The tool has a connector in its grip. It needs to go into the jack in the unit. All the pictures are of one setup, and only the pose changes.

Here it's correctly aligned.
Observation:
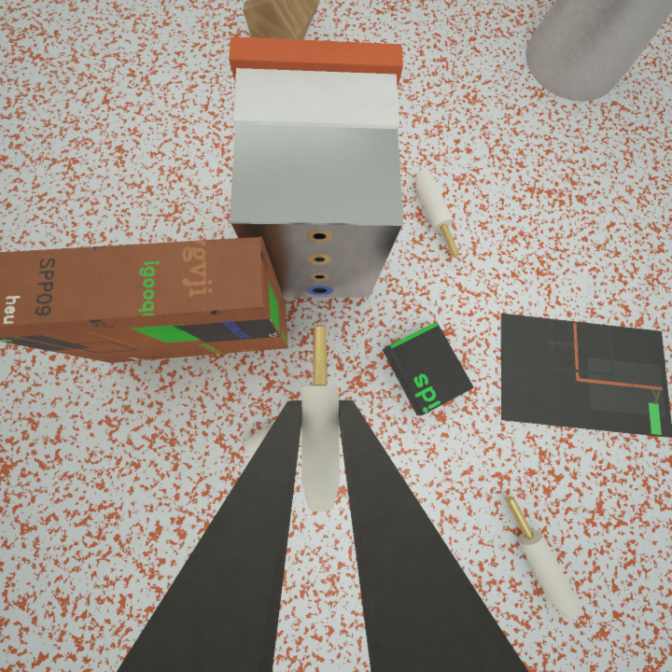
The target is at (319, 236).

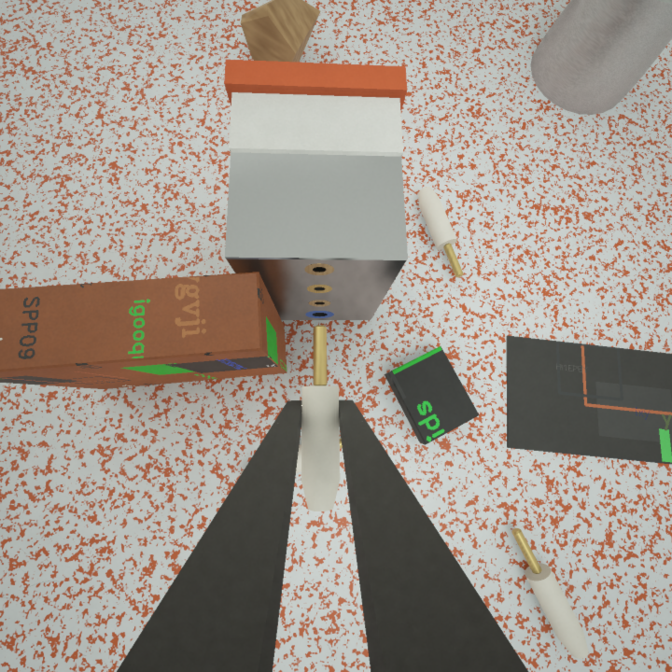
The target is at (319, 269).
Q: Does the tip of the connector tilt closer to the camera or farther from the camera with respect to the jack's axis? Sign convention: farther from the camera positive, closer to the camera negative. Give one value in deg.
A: 0

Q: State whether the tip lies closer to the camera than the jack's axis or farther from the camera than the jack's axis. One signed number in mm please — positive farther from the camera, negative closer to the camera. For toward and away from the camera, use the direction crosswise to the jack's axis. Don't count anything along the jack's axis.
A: 2.6

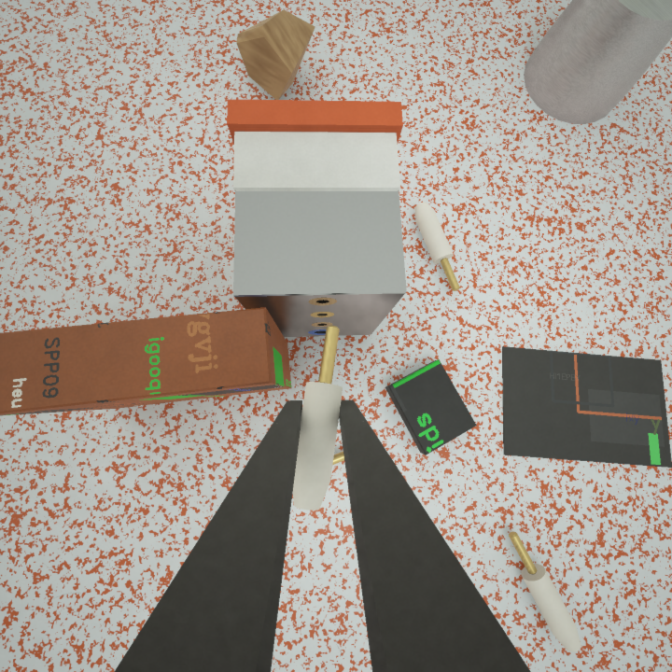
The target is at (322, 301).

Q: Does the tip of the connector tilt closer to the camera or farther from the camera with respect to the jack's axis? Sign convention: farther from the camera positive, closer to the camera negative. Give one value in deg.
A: 6

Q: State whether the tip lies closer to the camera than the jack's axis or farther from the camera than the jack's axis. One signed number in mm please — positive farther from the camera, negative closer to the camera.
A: -2.7

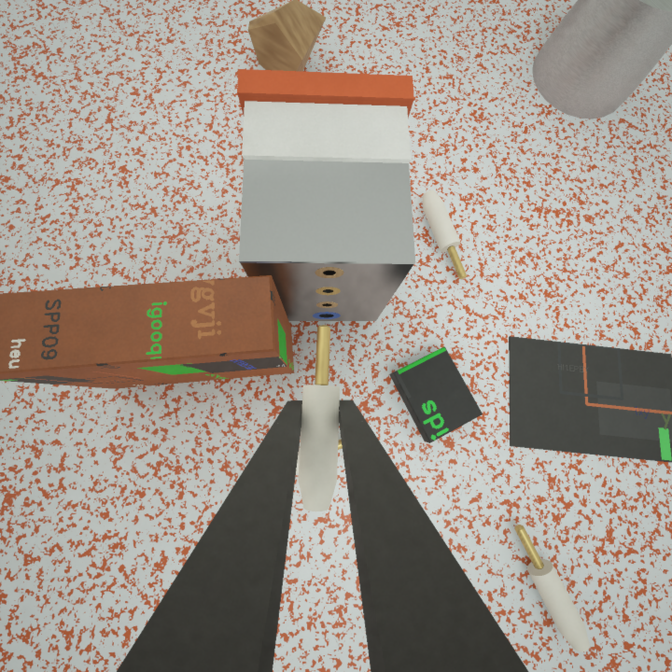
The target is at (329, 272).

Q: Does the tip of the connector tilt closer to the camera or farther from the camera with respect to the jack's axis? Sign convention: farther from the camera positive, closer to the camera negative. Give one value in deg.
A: 1

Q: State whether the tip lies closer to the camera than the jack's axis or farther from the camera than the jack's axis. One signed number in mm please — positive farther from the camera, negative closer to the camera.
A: -0.2

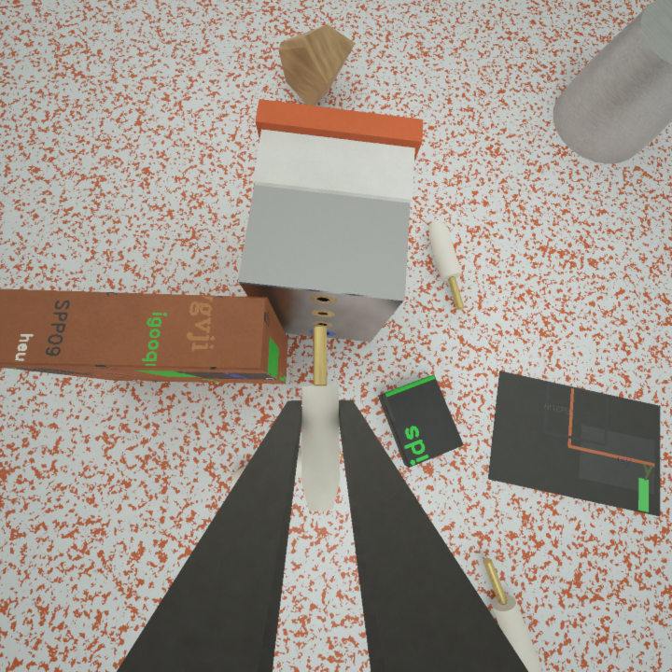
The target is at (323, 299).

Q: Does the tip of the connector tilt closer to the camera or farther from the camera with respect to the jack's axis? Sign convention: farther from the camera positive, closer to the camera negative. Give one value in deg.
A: 0

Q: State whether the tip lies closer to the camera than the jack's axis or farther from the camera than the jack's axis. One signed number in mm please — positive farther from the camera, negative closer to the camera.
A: -7.1

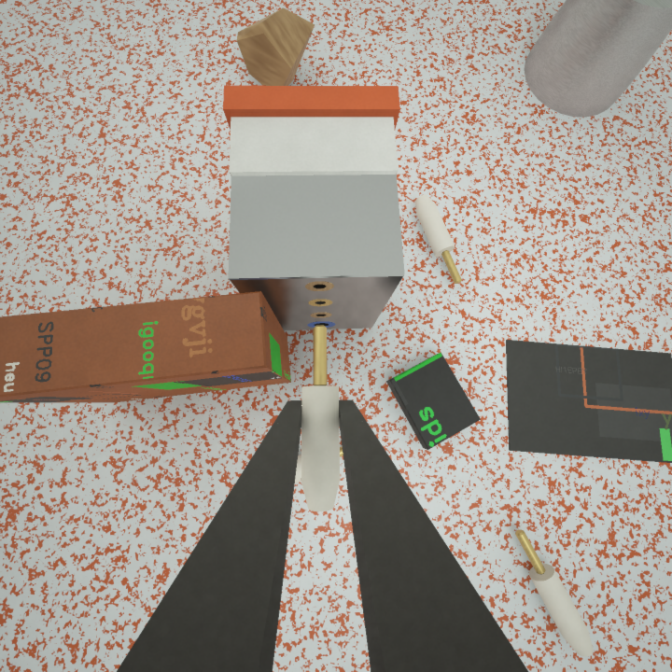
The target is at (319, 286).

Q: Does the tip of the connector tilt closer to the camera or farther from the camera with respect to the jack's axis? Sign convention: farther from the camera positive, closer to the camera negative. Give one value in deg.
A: 0

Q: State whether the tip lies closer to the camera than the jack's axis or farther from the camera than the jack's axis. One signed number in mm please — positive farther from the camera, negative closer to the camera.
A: -1.7

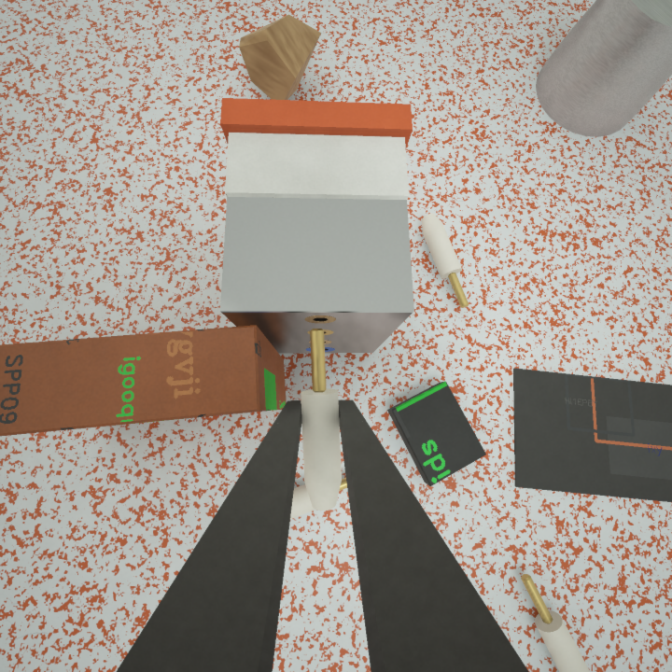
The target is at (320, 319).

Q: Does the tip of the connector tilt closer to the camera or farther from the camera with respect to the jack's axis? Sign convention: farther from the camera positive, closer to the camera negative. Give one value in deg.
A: -12

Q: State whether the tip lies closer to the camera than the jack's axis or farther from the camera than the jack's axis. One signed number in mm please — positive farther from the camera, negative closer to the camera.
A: 0.1

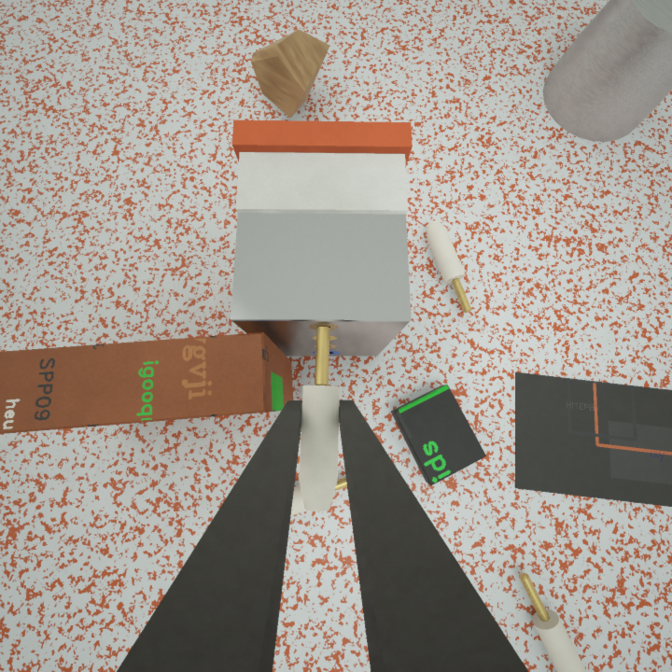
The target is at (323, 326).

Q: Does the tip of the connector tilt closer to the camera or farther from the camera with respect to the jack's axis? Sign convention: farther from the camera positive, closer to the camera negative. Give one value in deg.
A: 0

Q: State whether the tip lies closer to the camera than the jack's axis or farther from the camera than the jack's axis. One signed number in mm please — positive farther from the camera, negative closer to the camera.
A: -1.8
